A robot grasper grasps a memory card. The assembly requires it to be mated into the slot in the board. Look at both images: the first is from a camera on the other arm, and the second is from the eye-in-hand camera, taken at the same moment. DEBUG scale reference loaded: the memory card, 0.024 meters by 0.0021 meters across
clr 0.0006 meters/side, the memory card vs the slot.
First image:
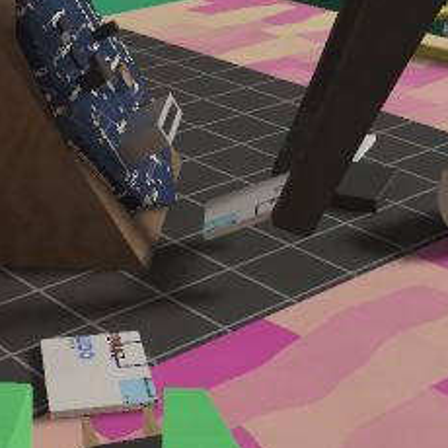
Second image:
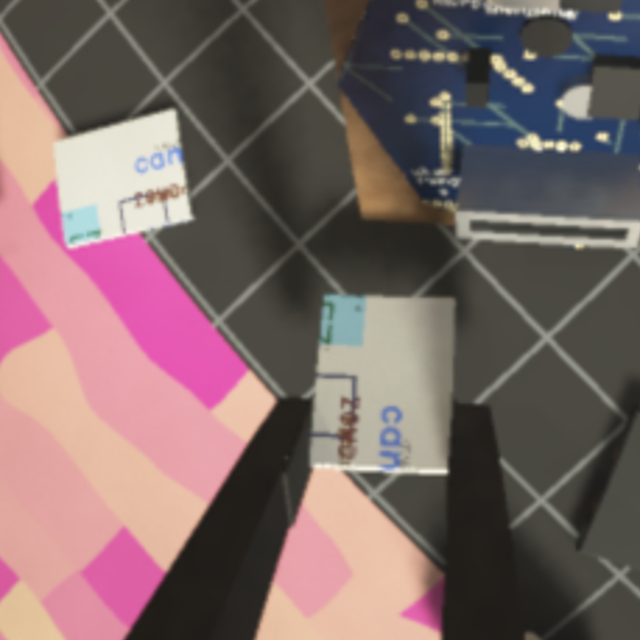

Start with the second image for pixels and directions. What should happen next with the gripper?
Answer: Tilt the memory card's back end 4° left and 8° towards the camera, pivoting on its leading end. Move the memory card 25.8 mm right and 25.6 mm towards the camera. Then guide it straight in.
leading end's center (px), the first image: (205, 220)
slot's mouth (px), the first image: (170, 118)
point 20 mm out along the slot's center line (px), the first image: (229, 86)
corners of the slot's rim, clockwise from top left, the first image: (172, 100), (178, 109), (167, 137), (161, 127)
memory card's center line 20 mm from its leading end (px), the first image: (272, 196)
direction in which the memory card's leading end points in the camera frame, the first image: [-0.93, 0.32, 0.19]
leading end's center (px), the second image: (389, 298)
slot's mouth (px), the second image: (548, 230)
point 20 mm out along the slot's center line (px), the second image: (546, 343)
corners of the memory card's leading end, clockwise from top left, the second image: (324, 294), (454, 297), (454, 301), (326, 298)
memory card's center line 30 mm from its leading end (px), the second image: (380, 458)
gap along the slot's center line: 0.9 mm
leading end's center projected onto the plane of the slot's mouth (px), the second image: (390, 293)
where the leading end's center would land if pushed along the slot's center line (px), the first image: (202, 222)
